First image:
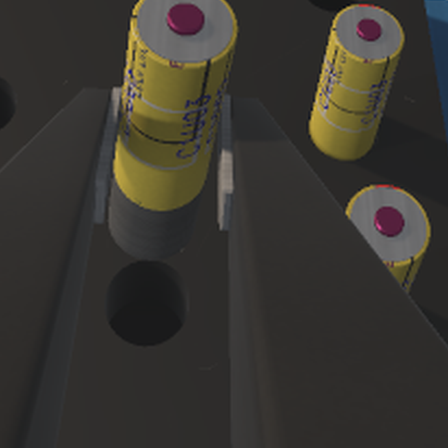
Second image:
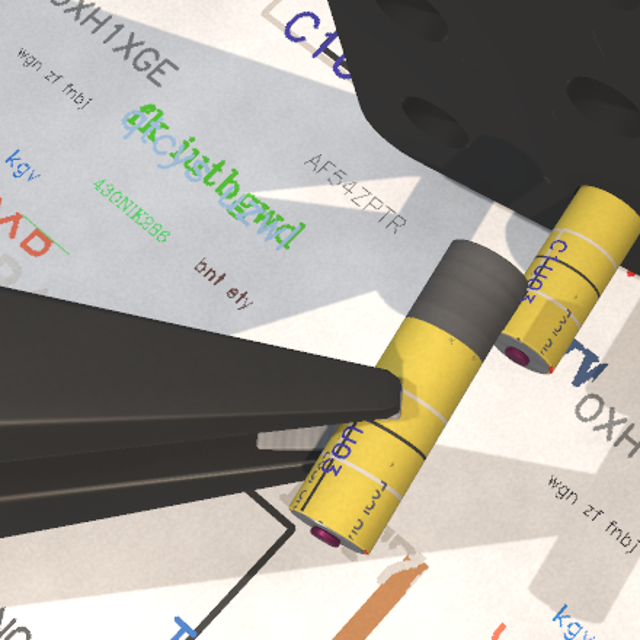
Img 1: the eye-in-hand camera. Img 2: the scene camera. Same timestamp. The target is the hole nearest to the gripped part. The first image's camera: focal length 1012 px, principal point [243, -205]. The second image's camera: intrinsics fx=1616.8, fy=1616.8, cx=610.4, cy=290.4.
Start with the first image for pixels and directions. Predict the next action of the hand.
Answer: Tilt the gripped part's rear end 3° left, pivoting on its tip. Move the gripped part 1.9 mm away from the camera. Then slide it straight in.
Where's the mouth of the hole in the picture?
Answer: [147, 301]
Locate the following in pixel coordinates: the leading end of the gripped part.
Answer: [152, 218]
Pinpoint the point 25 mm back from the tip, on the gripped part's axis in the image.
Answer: [166, 130]
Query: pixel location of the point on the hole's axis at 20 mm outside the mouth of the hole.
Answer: [150, 249]
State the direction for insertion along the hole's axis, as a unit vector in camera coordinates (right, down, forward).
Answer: [-0.09, 0.77, 0.63]
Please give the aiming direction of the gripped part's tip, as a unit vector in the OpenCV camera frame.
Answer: [-0.14, 0.78, 0.61]
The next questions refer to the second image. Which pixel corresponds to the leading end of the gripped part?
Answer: [491, 262]
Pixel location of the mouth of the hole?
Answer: [606, 107]
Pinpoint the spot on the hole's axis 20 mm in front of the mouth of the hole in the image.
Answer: [545, 200]
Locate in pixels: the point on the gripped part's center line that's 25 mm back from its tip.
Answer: [411, 393]
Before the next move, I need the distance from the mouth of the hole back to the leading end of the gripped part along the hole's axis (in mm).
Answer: 34.0
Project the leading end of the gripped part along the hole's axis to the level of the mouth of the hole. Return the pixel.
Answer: [596, 102]
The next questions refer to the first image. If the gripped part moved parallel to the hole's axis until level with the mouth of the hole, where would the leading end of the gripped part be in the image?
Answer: [146, 312]
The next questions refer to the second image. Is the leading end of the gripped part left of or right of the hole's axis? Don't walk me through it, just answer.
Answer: Left
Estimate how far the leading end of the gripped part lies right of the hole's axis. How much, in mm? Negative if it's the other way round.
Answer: -1.8
